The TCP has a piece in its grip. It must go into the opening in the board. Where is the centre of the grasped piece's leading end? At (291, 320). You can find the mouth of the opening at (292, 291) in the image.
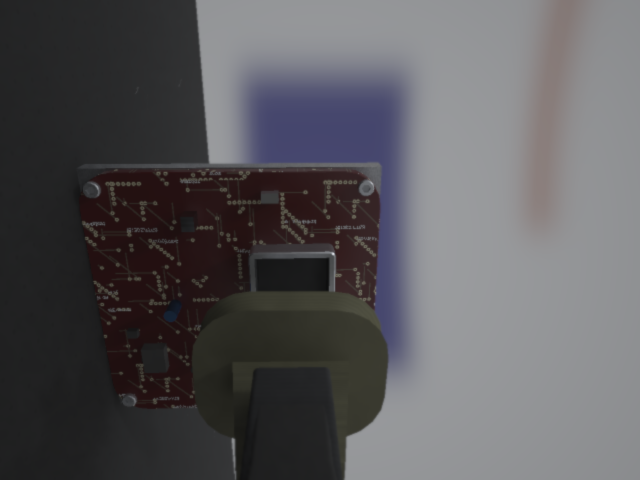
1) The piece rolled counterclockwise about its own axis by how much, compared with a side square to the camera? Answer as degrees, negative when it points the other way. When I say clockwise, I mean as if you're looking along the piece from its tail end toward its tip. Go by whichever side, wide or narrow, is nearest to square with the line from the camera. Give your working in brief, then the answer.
Across its tip, its midline runs from (265, 320) to (318, 320)
Square to the camera, that would run from (265, 320) to (318, 320)
So it's rolled about 0°
=> 0

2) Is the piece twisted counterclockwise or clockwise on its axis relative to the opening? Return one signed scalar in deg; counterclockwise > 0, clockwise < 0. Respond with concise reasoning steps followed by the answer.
Across its tip, its midline runs from (265, 320) to (318, 320)
Matched to the opening, that would run from (265, 321) to (318, 319)
So it's rolled about 1° clockwise
=> -1

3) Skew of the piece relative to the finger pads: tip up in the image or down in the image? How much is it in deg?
0°

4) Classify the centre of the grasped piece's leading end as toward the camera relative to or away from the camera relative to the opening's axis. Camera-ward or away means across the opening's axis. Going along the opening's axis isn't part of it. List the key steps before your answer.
Tip at (291, 320), opening at (292, 291)
Gap along the axis ≈ 15.8 mm
Pushed straight in, it lands at (291, 296)
Its miss has a component of 4.6 px away from the camera
Scale that way ≈ 2.58 px/mm
Offset = 4.6 / 2.58 = 1.8 mm
=> Away

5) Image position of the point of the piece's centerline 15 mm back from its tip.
(291, 348)

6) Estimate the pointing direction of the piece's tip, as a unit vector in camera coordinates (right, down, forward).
[-0.05, -0.37, 0.93]

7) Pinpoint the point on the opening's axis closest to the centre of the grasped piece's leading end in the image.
(292, 315)
